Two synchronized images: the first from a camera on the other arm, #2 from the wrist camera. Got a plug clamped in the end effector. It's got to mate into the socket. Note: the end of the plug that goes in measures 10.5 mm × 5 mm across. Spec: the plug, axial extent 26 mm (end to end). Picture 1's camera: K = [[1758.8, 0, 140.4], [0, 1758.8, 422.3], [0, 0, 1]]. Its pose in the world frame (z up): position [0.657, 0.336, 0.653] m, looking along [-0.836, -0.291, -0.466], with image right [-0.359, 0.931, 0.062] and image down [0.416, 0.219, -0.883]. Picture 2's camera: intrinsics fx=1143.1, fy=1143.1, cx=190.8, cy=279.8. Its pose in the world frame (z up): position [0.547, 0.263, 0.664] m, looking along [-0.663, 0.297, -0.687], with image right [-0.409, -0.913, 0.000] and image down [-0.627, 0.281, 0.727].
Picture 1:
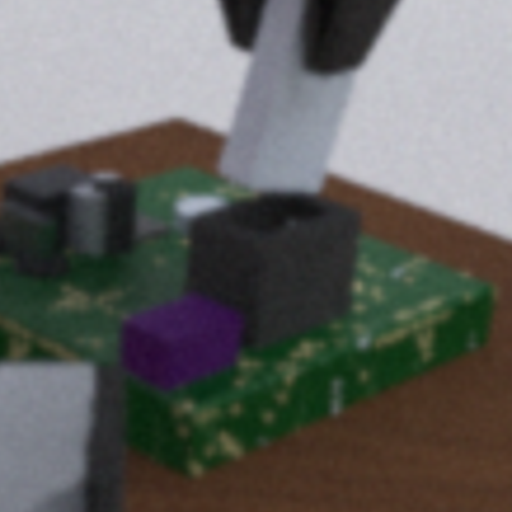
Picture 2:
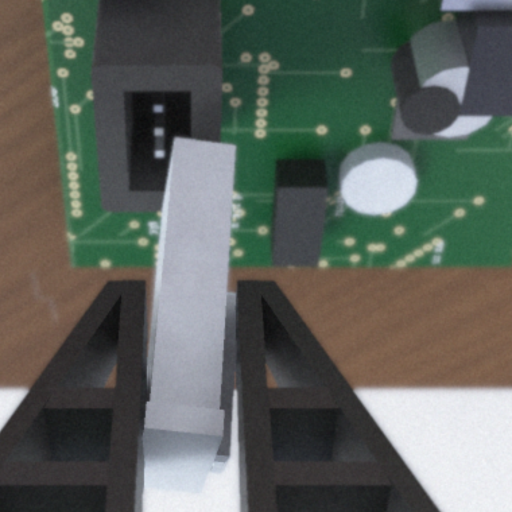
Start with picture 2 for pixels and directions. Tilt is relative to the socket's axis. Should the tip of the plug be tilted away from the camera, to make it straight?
Yes
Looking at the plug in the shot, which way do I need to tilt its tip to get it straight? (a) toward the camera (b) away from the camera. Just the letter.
b
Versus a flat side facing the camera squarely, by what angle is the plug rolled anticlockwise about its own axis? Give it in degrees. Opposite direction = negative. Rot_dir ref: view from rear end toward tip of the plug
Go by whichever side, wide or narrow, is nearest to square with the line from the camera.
-4
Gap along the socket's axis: 2 mm
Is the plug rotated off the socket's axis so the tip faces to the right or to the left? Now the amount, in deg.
Right, 4 deg
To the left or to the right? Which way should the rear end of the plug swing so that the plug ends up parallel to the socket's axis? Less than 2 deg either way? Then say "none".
Right
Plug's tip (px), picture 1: (268, 184)
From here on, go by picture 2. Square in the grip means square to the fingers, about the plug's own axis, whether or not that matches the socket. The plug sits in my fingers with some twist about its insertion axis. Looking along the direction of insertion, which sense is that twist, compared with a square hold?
Clockwise
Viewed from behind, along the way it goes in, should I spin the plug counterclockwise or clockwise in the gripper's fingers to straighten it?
counterclockwise
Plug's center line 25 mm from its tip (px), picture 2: (175, 449)
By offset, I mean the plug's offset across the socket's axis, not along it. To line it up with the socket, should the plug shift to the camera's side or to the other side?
the camera's side
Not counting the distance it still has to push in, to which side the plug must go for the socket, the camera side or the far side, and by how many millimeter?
To the camera side, 2 mm.
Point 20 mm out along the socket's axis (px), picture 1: (297, 23)
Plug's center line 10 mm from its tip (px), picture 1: (296, 91)
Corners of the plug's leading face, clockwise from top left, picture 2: (175, 134), (235, 142), (218, 213), (162, 206)
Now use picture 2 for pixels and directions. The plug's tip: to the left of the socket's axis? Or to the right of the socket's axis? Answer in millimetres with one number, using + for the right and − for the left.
+3
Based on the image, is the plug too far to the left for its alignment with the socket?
No
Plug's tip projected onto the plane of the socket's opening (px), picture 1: (266, 200)
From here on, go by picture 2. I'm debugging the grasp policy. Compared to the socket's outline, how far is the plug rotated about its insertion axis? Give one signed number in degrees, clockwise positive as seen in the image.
7°
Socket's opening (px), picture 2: (158, 143)
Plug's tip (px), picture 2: (197, 175)
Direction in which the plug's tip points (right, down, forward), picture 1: [-0.26, 0.90, 0.35]
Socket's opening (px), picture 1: (277, 214)
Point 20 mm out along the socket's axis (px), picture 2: (153, 319)
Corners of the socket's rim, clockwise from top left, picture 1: (221, 217), (292, 195), (332, 211), (261, 234)
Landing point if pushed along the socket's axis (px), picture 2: (197, 161)
